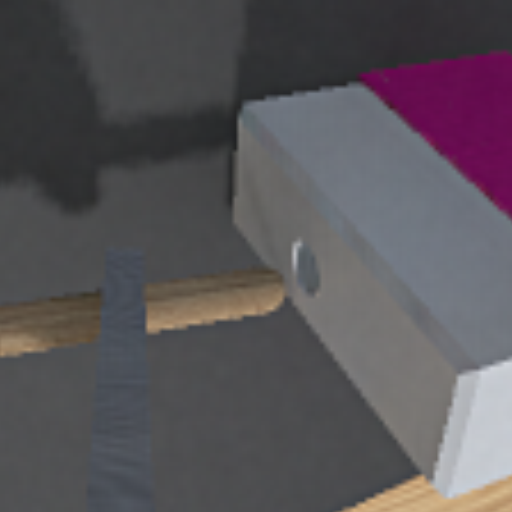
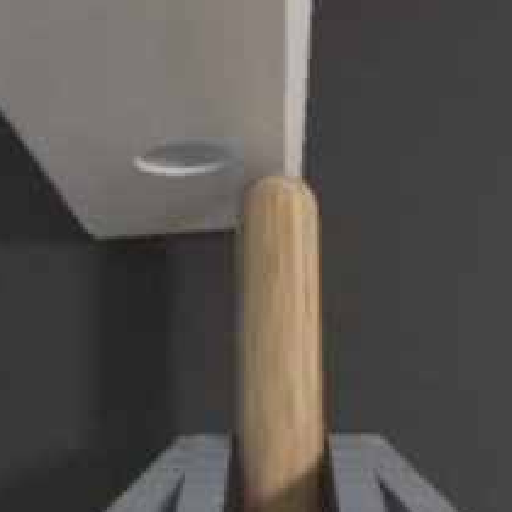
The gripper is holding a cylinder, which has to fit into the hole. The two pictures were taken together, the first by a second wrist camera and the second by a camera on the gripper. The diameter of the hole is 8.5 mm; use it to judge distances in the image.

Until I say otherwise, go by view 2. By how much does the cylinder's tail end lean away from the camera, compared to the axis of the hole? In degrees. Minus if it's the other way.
2
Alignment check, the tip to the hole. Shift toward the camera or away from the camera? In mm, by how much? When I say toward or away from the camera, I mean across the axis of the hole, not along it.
Toward, 6.4 mm
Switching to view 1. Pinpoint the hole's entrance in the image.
(305, 269)
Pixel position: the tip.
(283, 286)
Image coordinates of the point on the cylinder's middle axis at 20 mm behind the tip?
(171, 304)
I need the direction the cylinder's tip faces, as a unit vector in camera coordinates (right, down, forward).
[0.91, -0.12, 0.40]
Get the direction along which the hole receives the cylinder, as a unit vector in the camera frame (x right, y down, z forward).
[0.90, -0.20, 0.39]
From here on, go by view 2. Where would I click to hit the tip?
(276, 174)
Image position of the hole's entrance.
(185, 159)
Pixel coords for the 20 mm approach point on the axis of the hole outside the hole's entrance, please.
(198, 382)
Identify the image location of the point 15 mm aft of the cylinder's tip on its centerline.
(278, 330)
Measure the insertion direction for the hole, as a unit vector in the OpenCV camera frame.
[-0.07, -0.94, 0.35]
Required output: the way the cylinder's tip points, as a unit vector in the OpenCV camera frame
[0.00, -0.95, 0.31]
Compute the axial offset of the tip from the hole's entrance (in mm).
0.2 mm
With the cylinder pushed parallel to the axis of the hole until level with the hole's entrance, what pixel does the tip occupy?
(276, 172)
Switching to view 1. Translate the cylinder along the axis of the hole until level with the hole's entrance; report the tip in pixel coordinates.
(284, 286)
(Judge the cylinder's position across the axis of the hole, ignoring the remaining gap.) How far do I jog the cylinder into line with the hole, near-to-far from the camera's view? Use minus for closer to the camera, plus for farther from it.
-10.4 mm
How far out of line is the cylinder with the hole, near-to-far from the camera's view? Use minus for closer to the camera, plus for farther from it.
+10.4 mm
